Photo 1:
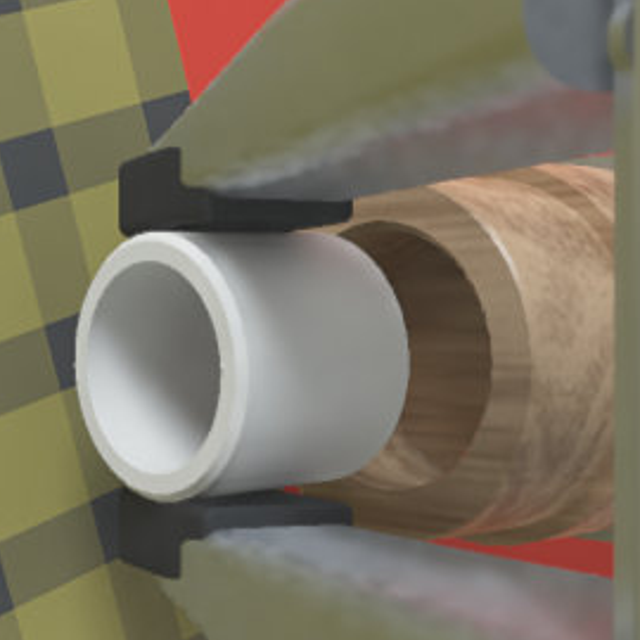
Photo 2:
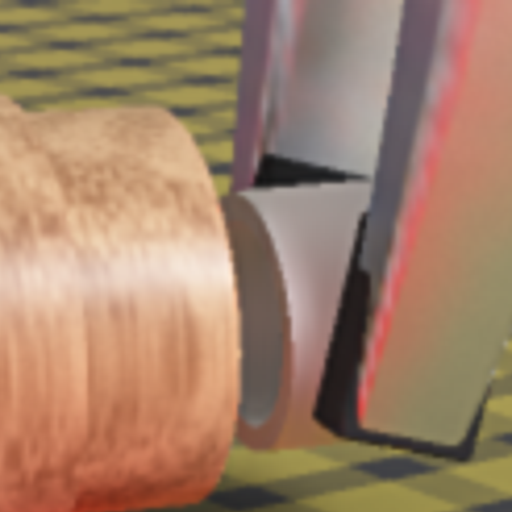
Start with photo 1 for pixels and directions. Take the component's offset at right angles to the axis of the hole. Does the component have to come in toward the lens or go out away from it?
in
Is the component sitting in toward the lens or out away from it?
out
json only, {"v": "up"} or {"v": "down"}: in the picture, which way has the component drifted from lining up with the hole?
{"v": "up"}
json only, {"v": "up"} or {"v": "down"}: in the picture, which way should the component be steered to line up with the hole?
{"v": "down"}
